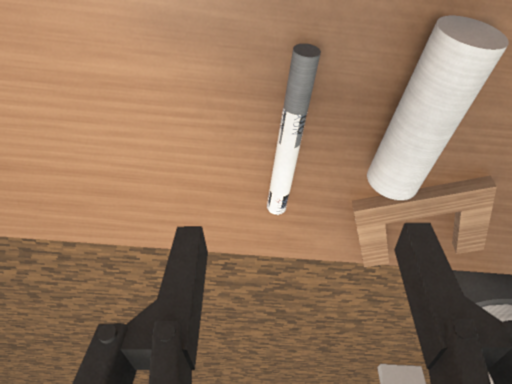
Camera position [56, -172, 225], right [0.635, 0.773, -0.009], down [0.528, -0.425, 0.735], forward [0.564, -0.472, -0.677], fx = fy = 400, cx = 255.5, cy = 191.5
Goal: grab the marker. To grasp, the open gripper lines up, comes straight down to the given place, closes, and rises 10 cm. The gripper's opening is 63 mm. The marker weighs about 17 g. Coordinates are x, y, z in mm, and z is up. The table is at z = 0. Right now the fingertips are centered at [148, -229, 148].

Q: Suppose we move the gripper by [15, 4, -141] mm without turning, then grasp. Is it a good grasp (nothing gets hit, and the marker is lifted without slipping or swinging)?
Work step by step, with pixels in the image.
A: Open fingertips: [251, 52] and [359, 49]
Their height above the table: 7 mm
Way in: clear.
The fingers overlap it by 9 mm from their tips.
Width at the pads: 16 mm
Once gripped, the pads press on it head-on.
Weight: about 17 g
Center of mass: [289, 142], 67 mm horizontally from the middle of where it's gripped
The pads can hold that.
Answer: Yes

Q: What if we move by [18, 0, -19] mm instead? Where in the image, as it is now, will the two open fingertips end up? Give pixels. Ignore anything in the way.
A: [243, 222] and [408, 219]

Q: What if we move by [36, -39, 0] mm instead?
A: [198, 312] and [347, 311]

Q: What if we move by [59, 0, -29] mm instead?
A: [301, 248] and [440, 246]

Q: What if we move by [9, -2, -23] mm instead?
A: [225, 203] and [391, 200]

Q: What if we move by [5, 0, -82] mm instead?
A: [228, 104] and [362, 100]

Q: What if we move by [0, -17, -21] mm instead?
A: [179, 211] and [344, 208]

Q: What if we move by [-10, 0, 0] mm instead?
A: [183, 226] and [385, 222]
